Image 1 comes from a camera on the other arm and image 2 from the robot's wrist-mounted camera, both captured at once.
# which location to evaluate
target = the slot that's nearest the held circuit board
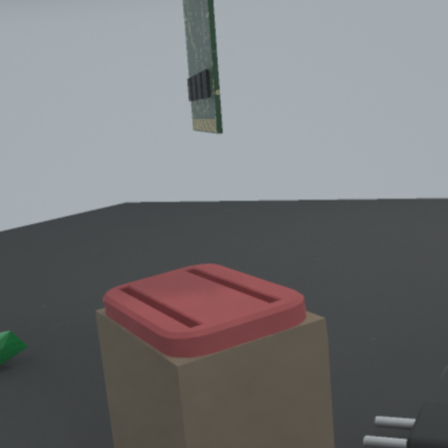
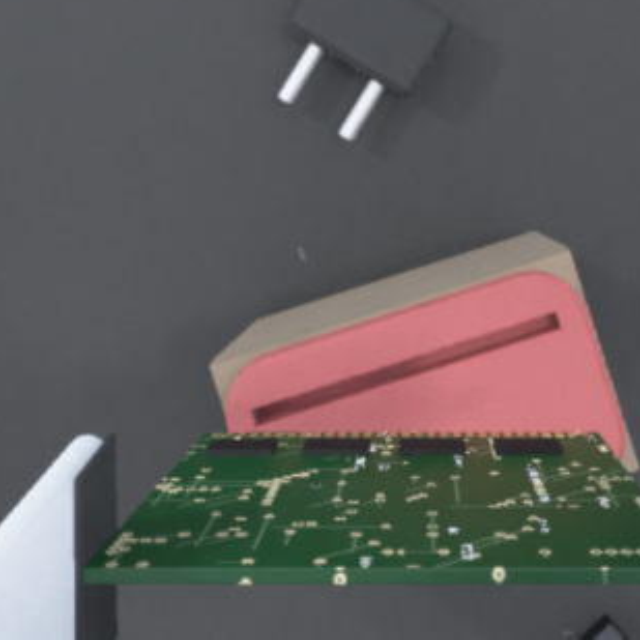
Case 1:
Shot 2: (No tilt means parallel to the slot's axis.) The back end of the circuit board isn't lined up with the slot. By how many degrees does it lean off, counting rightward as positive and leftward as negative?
-2°

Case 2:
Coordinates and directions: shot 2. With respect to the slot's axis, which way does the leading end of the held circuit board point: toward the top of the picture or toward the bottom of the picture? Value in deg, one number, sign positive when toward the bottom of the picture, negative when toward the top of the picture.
6

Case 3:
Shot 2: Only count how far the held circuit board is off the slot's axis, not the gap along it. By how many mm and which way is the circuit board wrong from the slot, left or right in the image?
2 mm left

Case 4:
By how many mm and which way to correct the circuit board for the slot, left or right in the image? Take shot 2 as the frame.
2 mm right

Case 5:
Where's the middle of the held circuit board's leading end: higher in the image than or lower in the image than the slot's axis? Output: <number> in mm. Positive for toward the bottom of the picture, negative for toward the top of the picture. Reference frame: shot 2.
-2

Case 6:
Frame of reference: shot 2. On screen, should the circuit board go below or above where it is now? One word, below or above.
below

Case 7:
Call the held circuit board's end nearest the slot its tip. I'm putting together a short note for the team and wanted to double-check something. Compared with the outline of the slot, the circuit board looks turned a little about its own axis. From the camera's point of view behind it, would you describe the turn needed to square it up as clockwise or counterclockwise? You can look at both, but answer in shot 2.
Counterclockwise

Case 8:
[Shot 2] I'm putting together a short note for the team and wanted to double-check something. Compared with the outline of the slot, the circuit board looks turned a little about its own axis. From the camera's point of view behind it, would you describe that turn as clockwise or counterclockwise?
Clockwise
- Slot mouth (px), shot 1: (227, 283)
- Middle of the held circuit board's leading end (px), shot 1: (206, 132)
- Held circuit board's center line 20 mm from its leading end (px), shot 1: (201, 65)
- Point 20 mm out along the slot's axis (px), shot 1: (217, 224)
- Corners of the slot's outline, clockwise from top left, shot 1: (185, 270), (193, 267), (280, 299), (270, 302)
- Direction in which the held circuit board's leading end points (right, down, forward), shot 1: [0.08, 0.97, 0.24]
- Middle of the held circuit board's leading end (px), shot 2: (401, 436)
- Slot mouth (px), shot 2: (406, 370)
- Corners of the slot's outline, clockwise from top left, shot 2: (251, 410), (556, 312), (561, 329), (256, 427)
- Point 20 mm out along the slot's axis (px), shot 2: (408, 397)
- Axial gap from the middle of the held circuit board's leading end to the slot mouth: 49 mm
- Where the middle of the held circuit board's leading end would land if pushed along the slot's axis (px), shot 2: (398, 362)
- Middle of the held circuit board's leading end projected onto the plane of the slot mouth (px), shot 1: (231, 281)

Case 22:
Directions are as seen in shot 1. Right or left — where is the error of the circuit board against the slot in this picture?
Right

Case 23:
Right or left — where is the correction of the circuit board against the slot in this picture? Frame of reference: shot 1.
Left
